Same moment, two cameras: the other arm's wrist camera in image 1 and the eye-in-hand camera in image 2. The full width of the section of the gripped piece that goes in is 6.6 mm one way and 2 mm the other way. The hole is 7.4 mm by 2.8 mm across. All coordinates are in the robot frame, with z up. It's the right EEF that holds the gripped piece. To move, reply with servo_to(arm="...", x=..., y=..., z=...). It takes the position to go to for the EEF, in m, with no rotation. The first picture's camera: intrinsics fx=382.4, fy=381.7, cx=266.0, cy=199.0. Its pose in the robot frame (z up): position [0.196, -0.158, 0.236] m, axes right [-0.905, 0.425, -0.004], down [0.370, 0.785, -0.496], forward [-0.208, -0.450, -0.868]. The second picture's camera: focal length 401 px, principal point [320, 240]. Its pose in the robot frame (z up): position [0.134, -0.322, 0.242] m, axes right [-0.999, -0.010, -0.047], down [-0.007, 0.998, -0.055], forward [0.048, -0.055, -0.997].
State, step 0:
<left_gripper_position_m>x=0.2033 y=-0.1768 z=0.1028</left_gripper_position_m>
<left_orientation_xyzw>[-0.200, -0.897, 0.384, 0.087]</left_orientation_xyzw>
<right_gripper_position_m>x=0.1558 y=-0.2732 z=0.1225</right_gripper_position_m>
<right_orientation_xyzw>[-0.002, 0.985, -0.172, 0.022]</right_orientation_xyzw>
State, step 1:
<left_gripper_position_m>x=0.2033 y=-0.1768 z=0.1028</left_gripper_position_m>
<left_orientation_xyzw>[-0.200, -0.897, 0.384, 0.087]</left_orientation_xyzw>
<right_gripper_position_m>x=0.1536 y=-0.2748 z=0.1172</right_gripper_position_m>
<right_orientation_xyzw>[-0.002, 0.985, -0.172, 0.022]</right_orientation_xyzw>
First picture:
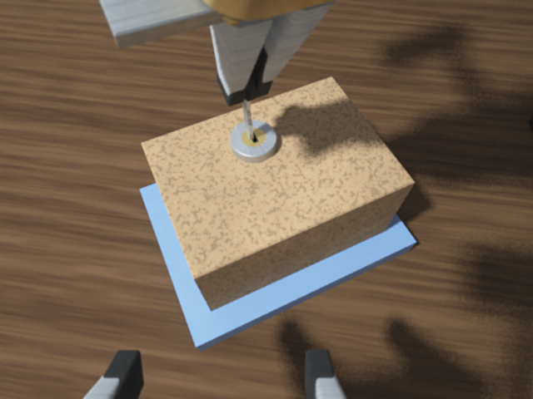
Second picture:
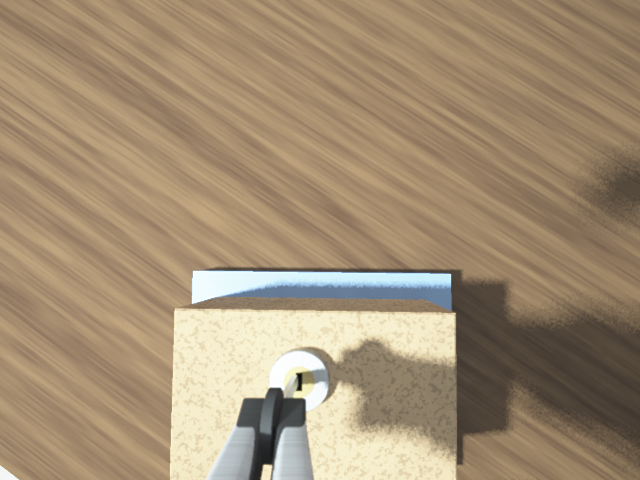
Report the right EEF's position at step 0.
x=0.1558 y=-0.2732 z=0.1225

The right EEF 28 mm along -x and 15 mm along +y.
servo_to(arm="right", x=0.1256, y=-0.2598, z=0.1172)

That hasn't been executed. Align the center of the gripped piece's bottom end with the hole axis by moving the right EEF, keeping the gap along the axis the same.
servo_to(arm="right", x=0.1522, y=-0.2748, z=0.1172)
